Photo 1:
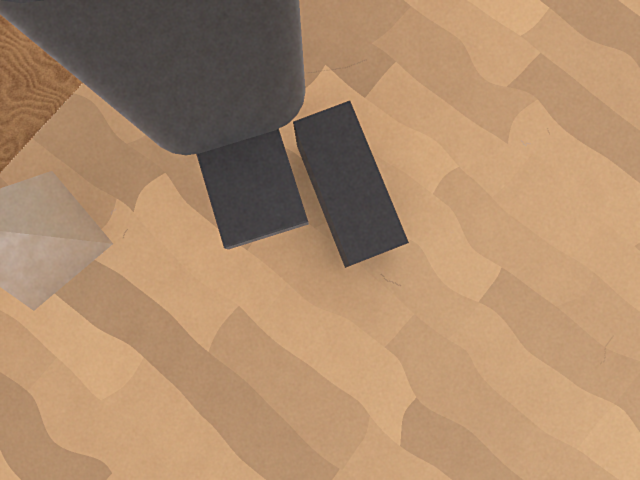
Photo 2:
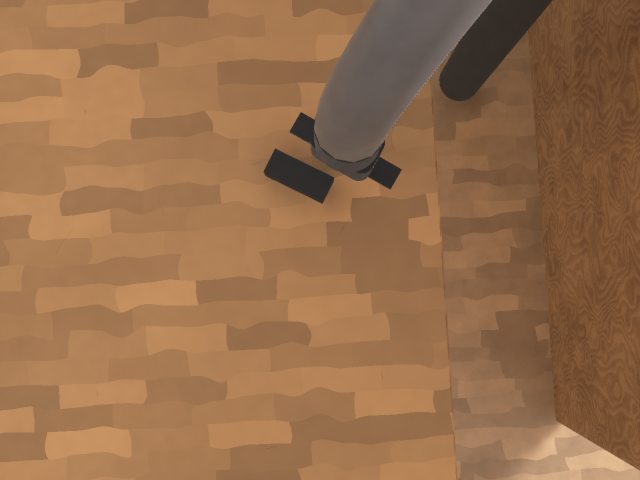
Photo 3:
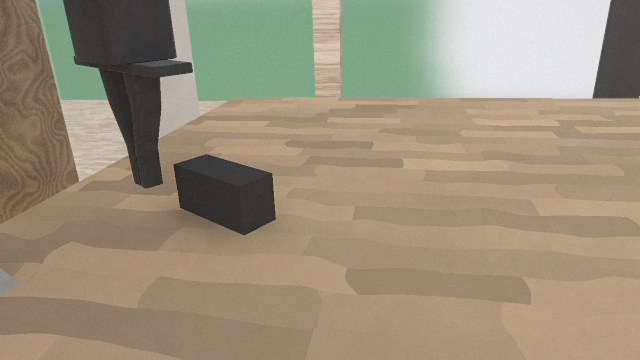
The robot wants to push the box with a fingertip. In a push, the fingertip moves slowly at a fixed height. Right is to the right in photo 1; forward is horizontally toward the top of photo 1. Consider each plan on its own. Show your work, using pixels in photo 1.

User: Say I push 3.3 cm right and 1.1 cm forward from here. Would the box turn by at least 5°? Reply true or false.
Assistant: Center of mass: [347, 189]
Path: [254, 140] to [321, 119]
Looking along the push, its line passes 3.6 cm left of the center of mass.
Pushing on the left turns it clockwise.
Answer: true

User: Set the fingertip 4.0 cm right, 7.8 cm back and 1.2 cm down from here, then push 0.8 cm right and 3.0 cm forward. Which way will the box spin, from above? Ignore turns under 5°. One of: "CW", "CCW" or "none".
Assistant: Center of mass: [347, 189]
Path: [335, 298] to [350, 238]
Looking along the push, its line passes 0.8 cm right of the center of mass.
Pushing on the right turns it counterclockwise.
Answer: CCW

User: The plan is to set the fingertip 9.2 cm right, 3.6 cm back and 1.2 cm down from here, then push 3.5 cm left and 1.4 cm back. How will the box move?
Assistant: Center of mass: [347, 189]
Path: [434, 215] to [367, 242]
Looking along the push, its line passes 2.9 cm left of the center of mass.
Pushing on the left turns it clockwise.
Answer: It slides, and turns clockwise by about 25° (seen from above).

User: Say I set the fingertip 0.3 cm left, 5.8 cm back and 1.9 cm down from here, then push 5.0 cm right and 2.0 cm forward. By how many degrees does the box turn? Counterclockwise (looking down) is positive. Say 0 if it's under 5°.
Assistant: Center of mass: [347, 189]
Path: [253, 259] to [347, 222]
Looking along the push, its line passes 1.5 cm right of the center of mass.
Pushing on the right turns it counterclockwise.
Answer: 15

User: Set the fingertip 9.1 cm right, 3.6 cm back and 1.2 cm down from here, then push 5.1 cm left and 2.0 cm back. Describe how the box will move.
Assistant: Center of mass: [347, 189]
Path: [432, 216] to [333, 255]
Looking along the push, its line passes 2.9 cm left of the center of mass.
Pushing on the left turns it clockwise.
Answer: It slides, and turns clockwise by about 45° (seen from above).

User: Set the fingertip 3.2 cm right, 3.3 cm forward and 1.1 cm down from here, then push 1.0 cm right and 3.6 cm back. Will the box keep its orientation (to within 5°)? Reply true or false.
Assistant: Center of mass: [347, 189]
Path: [318, 87] to [337, 154]
The line of the push goes through the center of mass.
That leaves almost no lever to turn it.
Answer: true
